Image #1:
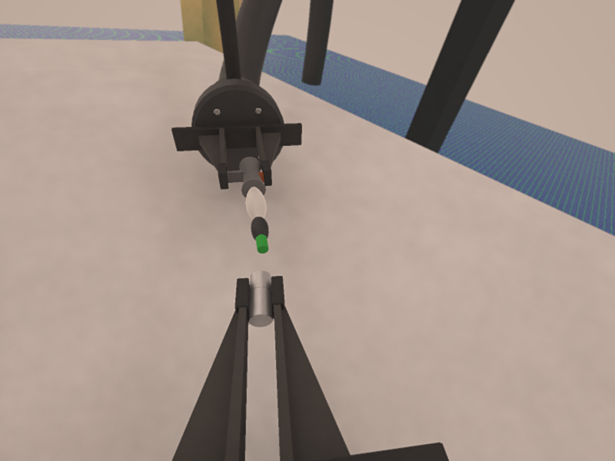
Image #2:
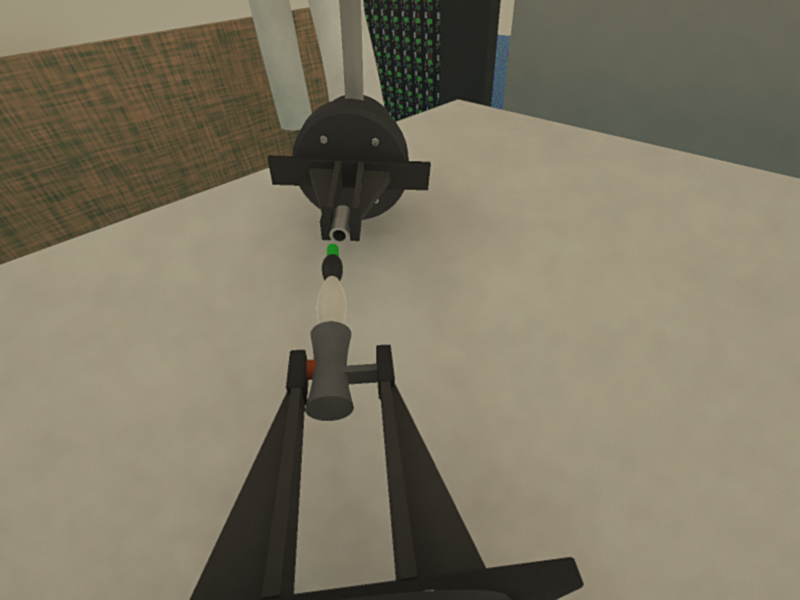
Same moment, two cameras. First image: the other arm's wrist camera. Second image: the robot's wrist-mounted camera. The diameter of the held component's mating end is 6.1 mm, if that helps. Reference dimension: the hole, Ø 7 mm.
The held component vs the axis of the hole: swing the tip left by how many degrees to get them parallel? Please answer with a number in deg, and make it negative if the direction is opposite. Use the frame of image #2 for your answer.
-6
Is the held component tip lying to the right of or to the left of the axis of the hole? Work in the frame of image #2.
Left
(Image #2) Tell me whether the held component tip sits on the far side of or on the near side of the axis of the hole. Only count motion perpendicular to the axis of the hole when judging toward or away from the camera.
Near side
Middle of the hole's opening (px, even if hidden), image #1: [260, 277]
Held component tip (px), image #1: [263, 249]
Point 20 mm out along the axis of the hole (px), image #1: [260, 248]
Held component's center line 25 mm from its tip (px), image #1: [258, 220]
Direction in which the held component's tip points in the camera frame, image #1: [0.22, 0.65, -0.73]
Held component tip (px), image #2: [332, 248]
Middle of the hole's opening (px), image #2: [339, 235]
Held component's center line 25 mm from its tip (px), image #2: [332, 280]
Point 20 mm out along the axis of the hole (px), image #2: [335, 257]
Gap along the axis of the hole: 16.0 mm
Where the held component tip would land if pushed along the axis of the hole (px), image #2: [336, 230]
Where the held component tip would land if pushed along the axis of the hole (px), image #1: [263, 273]
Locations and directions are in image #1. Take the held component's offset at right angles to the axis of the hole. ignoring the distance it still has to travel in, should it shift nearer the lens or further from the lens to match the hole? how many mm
further from the lens, 3.0 mm
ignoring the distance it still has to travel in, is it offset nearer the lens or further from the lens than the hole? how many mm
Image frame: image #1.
nearer the lens, 3.0 mm
